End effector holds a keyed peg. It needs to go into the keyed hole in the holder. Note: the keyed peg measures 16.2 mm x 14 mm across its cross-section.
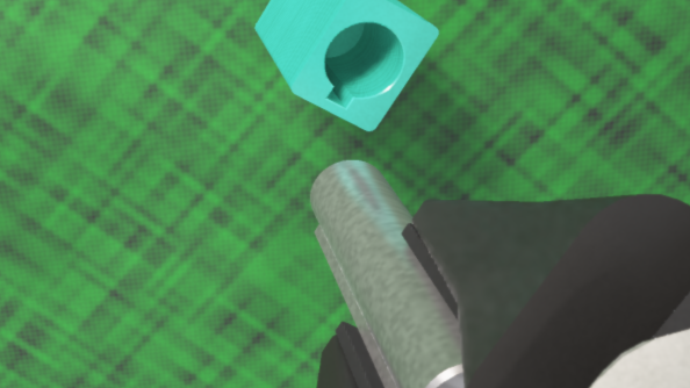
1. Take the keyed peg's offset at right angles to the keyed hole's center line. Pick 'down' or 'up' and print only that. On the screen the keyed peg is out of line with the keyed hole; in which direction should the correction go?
up
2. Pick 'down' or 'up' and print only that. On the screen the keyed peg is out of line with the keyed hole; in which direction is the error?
down
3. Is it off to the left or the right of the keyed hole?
left
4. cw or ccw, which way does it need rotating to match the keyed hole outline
cw
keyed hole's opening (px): [364, 60]
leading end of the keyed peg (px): [347, 193]
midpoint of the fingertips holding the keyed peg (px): [394, 287]
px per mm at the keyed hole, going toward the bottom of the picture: 5.2
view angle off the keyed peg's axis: 32 deg
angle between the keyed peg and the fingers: 0 deg
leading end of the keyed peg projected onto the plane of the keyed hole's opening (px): [333, 168]
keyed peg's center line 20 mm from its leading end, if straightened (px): [383, 254]
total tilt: 0 deg
